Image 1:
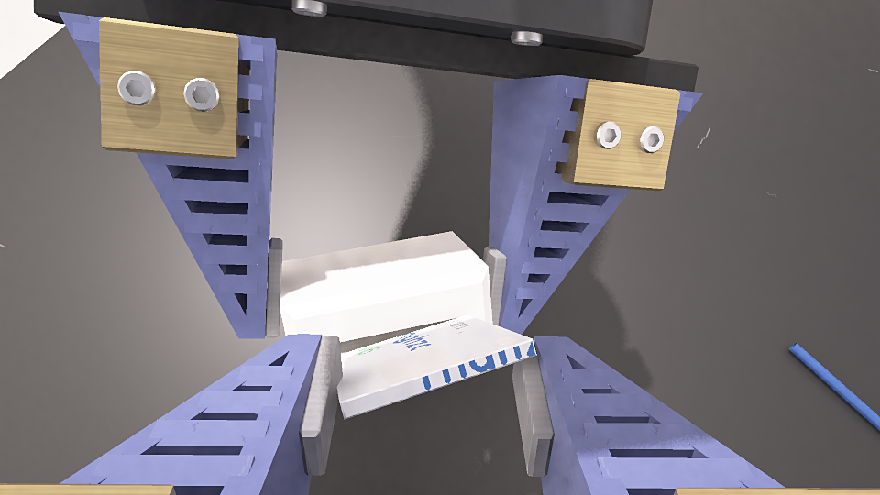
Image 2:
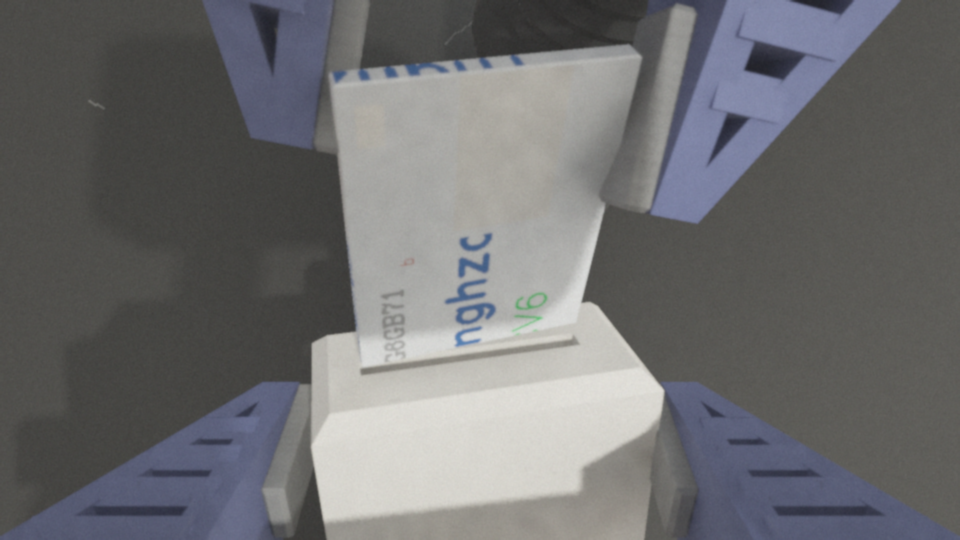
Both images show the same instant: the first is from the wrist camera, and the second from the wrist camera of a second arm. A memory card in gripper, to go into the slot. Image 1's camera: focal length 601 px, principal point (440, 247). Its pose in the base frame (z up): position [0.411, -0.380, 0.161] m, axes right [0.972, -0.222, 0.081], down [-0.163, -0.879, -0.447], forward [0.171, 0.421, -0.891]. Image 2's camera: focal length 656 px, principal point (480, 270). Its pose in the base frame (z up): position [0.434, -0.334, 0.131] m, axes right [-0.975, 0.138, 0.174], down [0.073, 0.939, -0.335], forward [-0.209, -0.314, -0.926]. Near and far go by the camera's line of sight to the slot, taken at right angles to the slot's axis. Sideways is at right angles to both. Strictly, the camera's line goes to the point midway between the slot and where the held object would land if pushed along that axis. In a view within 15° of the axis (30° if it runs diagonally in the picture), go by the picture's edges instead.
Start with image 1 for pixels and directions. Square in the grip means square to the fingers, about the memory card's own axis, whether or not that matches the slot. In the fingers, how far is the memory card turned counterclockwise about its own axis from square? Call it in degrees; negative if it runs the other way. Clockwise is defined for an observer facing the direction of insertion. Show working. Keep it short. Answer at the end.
Across its leading end, its midline runs from (333, 363) to (468, 320)
Square in the fingers, that would run from (330, 342) to (471, 340)
So it's rolled about 16° counterclockwise
Answer: 16

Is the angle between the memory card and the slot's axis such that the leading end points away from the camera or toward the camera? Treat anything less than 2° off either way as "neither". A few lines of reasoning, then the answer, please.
If it were straight, the memory card would be seen about 29° from end-on
It's seen about 11° from end-on
Its back end leans 29 - 11 = 18° toward the camera, so its leading end points away from the camera
Answer: away

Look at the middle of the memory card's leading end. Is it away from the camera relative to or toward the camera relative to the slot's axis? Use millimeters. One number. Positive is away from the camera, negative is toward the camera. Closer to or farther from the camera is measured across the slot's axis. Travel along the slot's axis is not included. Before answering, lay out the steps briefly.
Image 1: leading end at (402, 341), slot at (400, 336)
Image 2: leading end at (470, 337), slot at (471, 353)
Let g be the gap along the axis, d the offset away from image 1's camera, and s the offset to the right in image 1
s ≈ 0.1 mm
In image 1 it looks 0.9 mm out along the axis: 0.47 g + 0.88 d = 0.9
In image 2 it looks 1.7 mm out along the axis: 0.83 g + 0.5 d - 0.24 s = 1.7
Solving: g = 2.2 mm, d = -0.1 mm
Answer: -0.1

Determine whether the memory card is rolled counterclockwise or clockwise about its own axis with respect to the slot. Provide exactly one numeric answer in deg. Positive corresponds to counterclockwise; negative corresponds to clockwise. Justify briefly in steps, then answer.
Across its leading end, its midline runs from (333, 363) to (468, 320)
Matched to the slot, that would run from (331, 356) to (470, 327)
So it's rolled about 5° counterclockwise
Answer: 5

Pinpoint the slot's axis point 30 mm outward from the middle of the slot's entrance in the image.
(446, 438)

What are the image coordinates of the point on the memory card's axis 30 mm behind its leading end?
(438, 374)

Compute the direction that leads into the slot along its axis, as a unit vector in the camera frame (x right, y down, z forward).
[-0.26, -0.30, 0.92]

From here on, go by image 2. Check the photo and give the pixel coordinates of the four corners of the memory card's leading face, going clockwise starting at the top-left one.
(358, 352), (568, 310), (575, 323), (362, 368)

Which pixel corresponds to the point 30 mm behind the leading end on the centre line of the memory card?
(491, 87)

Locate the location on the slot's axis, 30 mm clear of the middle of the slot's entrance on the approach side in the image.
(464, 73)

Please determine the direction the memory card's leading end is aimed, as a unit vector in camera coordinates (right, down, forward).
[-0.06, 0.71, 0.70]

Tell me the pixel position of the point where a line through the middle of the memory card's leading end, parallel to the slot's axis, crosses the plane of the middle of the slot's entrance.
(471, 353)

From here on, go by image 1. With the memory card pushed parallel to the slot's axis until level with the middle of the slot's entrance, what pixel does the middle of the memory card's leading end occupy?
(400, 335)
